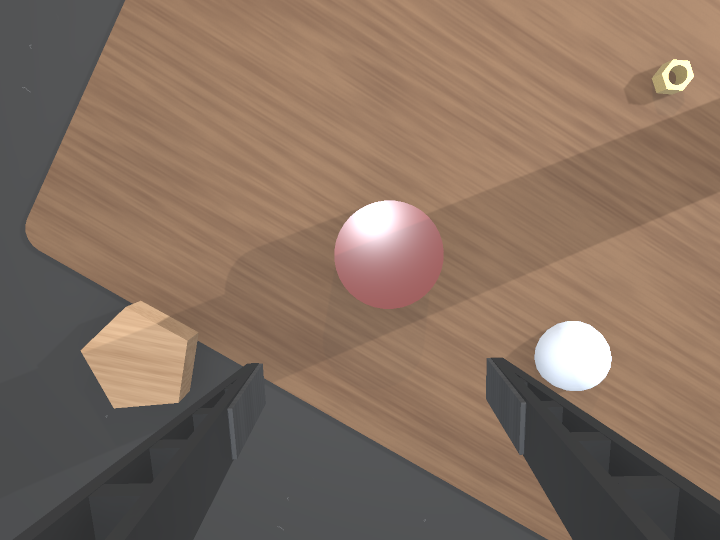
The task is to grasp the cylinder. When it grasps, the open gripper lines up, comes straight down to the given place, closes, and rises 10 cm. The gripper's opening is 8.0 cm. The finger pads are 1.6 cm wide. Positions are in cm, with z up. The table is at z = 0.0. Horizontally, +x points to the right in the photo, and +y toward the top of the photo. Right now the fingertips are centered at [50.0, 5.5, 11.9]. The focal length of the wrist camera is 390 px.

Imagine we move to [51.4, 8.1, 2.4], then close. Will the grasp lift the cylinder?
Yes

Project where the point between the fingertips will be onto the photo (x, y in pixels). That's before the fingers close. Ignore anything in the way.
[396, 268]

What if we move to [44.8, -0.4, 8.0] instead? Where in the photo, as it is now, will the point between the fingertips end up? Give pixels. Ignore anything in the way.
[266, 456]

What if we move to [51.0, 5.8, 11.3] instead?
[399, 365]

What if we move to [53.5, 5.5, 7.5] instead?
[446, 339]

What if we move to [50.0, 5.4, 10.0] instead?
[373, 361]

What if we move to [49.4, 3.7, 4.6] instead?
[361, 352]

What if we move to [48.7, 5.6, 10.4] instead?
[341, 362]

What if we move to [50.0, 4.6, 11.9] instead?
[374, 403]

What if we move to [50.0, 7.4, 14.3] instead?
[374, 355]
